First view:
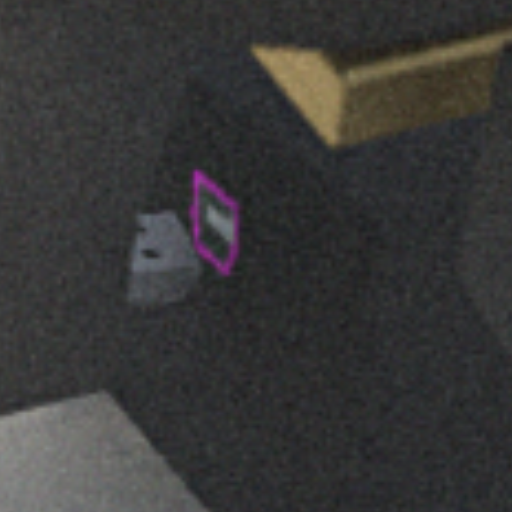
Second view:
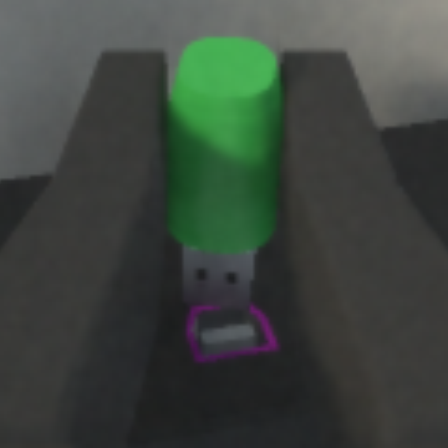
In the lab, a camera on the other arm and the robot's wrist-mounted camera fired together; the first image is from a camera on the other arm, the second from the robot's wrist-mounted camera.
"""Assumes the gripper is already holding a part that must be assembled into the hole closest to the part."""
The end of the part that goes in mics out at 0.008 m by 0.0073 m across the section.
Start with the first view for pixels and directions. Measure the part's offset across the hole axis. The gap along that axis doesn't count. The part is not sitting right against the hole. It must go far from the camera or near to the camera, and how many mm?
Near to the camera, by 2 mm.
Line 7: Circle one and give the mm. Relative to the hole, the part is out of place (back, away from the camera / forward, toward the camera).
Back, away from the camera, 2 mm
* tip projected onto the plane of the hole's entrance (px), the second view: (218, 309)
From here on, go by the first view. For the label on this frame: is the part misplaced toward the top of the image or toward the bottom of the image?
Bottom
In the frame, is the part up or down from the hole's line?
It's down from the line in the frame.
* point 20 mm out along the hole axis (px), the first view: (47, 253)
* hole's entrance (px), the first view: (214, 225)
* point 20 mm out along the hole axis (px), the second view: (230, 199)
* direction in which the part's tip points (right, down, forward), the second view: [-0.03, 0.79, 0.61]
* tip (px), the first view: (180, 260)
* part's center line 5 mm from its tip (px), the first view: (139, 263)
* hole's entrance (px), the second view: (227, 329)
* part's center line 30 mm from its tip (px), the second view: (226, 92)
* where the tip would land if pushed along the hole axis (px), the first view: (213, 254)
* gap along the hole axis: 4 mm
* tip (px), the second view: (219, 285)
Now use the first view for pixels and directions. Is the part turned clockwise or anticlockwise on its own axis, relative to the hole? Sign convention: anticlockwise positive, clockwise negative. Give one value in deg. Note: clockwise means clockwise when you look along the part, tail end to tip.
-21
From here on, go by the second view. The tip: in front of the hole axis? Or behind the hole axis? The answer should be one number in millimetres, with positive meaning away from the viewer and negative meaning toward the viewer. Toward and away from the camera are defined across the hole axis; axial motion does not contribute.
3
